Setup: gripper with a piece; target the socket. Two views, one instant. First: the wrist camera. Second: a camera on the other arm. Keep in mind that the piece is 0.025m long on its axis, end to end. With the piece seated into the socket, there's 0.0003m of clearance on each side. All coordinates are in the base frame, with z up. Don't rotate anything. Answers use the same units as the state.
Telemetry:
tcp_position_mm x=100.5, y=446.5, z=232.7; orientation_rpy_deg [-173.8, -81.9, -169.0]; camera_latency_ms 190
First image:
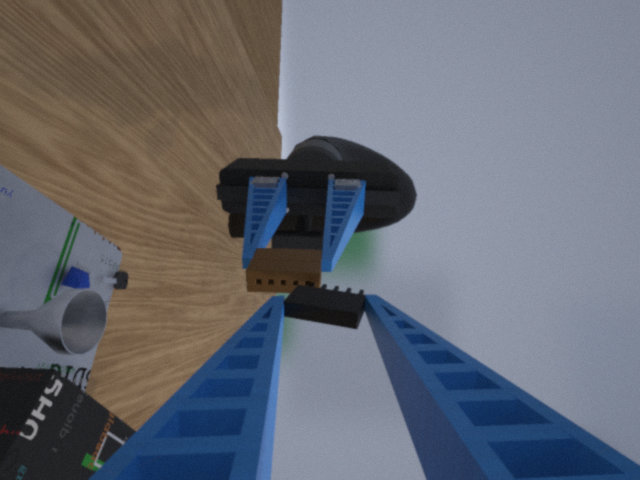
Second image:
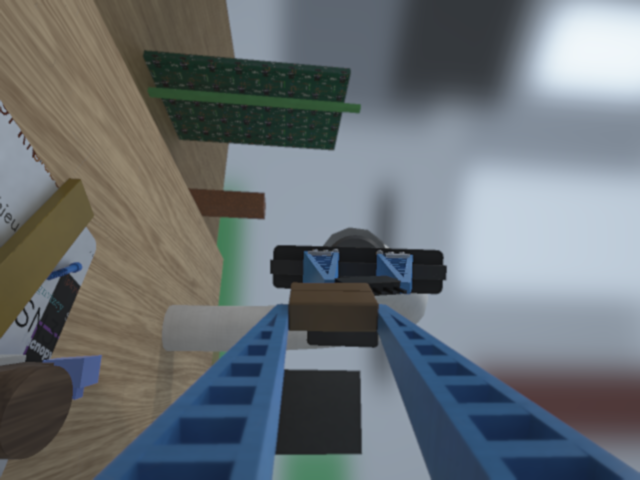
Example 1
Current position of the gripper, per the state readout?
x=100.5, y=446.5, z=232.7
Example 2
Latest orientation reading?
[-173.8, -81.9, -169.0]
